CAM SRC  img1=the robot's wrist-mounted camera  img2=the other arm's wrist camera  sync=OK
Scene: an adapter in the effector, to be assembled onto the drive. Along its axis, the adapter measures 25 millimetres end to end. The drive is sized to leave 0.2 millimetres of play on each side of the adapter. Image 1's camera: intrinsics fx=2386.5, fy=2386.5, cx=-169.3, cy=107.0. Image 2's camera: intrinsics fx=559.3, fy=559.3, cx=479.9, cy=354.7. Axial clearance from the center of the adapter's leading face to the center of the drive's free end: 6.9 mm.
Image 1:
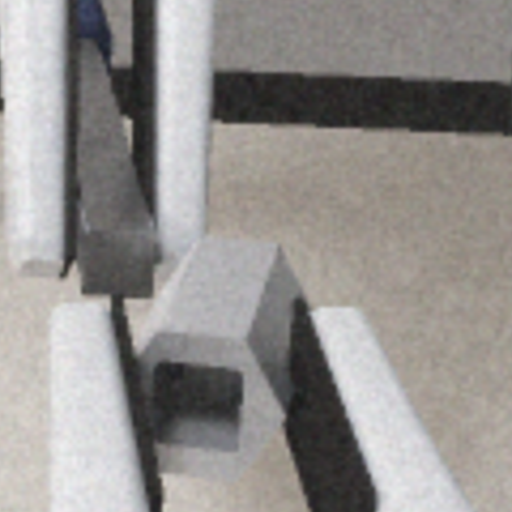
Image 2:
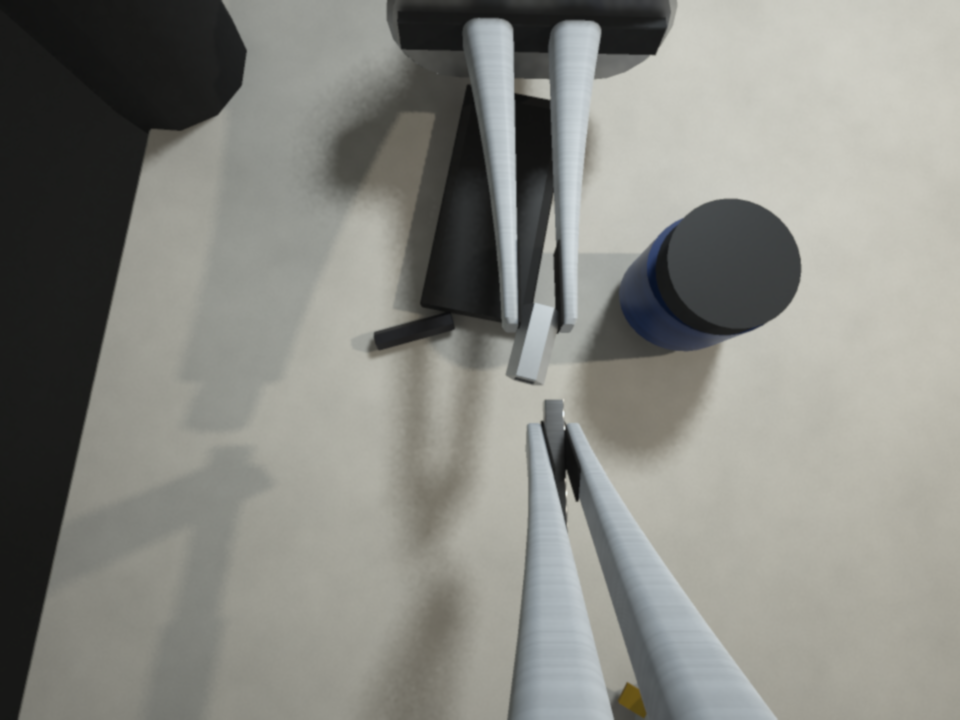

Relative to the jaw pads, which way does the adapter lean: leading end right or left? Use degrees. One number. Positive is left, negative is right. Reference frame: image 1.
-15
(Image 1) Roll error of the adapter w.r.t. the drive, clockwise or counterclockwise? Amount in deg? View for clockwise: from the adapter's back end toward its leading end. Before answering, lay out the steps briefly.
Across its leading end, its midline runs from [163, 294] to [309, 310]
Matched to the drive, that would run from [163, 293] to [309, 311]
So it's rolled about 1° counterclockwise
Answer: counterclockwise, 1°
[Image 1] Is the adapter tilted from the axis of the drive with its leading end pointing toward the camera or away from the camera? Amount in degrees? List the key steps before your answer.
Leading end at [235, 302]
20 mm back along its center line: [206, 382]
If it were straight, that would be at [271, 399]
The difference has a component of 31.1 px toward the camera
At about 11.73 px/mm, that's 31.1 / 11.73 = 2.7 mm
Its back end leans asin(2.7 / 20) = 8° that way, so its leading end points away from the camera
Answer: away, 8°
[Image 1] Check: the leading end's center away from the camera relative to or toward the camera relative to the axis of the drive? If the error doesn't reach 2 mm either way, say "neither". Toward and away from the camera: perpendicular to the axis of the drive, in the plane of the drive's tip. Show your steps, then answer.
Image 1: leading end at [235, 302], drive at [119, 264]
Image 2: leading end at [524, 380], drive at [553, 401]
Let g be the gap along the axis, d the offset away from image 1's camera, and s the offset to the right in image 1
s ≈ 8.7 mm
In image 1 it looks 5.5 mm out along the axis: 0.37 g + 0.93 d - 0.05 s = 5.5
In image 2 it looks 6.9 mm out along the axis: 0.99 g - 0.13 d + 0.07 s = 6.9
Solving: g = 6.8 mm, d = 3.7 mm
Answer: away
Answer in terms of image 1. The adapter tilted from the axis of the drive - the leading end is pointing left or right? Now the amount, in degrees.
right, 13°
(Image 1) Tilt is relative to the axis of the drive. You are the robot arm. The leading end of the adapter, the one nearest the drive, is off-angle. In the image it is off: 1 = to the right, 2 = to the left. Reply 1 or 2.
1
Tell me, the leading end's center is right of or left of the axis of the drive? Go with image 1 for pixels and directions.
right
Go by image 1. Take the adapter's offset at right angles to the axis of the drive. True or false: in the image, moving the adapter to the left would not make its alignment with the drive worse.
True
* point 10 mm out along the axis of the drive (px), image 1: [130, 307]
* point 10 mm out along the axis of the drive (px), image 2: [552, 371]
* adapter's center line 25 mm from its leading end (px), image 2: [542, 310]
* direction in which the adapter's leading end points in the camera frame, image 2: [-0.26, 0.95, -0.18]
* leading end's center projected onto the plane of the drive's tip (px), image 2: [524, 401]
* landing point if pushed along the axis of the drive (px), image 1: [225, 272]
